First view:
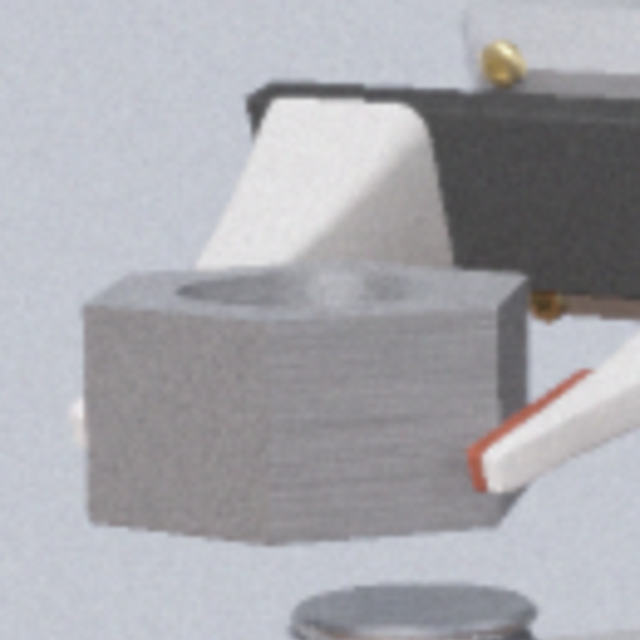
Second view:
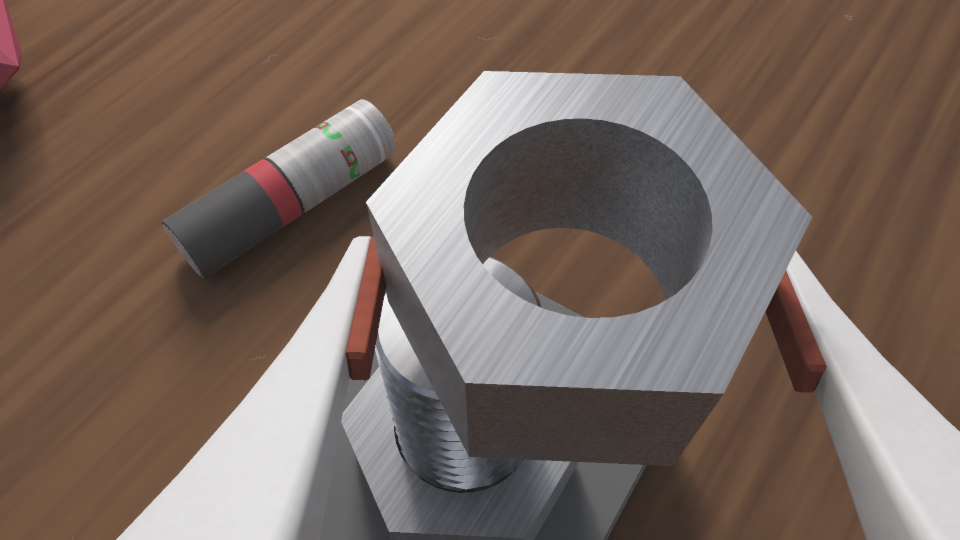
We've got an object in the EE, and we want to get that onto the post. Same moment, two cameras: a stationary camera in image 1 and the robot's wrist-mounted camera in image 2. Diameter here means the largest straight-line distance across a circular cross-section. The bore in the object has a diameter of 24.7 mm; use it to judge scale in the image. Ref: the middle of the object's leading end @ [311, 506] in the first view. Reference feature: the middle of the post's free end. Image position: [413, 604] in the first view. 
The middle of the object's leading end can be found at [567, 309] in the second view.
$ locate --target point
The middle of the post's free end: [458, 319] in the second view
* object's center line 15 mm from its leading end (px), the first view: [309, 347]
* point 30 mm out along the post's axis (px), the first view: [406, 281]
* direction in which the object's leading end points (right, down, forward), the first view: [0.02, 0.97, 0.24]
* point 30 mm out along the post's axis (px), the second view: [451, 173]
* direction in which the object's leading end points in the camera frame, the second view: [0.01, 0.53, 0.85]
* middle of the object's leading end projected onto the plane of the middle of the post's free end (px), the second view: [561, 338]
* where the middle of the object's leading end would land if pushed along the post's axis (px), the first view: [313, 586]
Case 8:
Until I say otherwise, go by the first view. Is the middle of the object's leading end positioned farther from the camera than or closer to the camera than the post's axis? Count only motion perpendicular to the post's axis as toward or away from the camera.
farther
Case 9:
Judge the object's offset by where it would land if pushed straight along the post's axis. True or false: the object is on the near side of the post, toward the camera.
False
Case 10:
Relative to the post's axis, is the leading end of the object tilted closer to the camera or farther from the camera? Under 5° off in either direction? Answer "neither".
neither
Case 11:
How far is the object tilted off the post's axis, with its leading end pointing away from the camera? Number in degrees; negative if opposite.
0
